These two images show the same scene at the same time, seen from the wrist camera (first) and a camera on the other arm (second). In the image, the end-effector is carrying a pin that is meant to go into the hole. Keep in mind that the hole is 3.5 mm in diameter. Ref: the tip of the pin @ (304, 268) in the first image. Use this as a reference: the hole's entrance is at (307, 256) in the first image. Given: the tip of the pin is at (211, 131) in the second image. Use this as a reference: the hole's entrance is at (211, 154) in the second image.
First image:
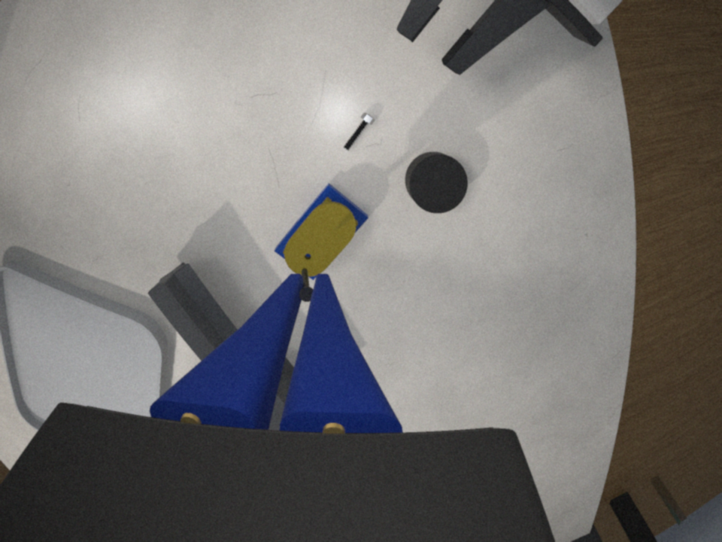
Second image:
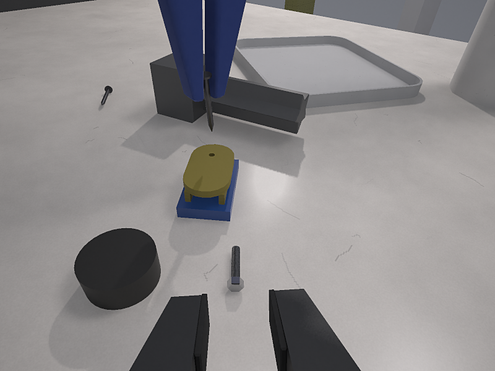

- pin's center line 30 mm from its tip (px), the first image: (306, 292)
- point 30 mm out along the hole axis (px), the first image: (303, 280)
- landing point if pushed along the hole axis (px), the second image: (212, 154)
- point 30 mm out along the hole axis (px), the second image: (209, 106)
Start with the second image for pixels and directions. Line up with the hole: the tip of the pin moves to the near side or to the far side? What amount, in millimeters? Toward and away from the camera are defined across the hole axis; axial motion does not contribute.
near side, 0.6 mm
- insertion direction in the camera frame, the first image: [-0.06, -0.39, 0.92]
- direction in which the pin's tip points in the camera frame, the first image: [-0.17, -0.34, 0.92]
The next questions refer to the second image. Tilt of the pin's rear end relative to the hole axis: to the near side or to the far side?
near side
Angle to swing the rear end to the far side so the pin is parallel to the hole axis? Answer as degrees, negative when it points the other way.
5.9
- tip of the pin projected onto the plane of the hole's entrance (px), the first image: (306, 257)
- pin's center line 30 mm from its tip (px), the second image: (205, 80)
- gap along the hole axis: 15.0 mm
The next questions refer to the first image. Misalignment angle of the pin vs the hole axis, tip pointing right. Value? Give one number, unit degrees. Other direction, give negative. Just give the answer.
-5.6
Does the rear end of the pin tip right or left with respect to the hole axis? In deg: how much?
right, 5.6 degrees
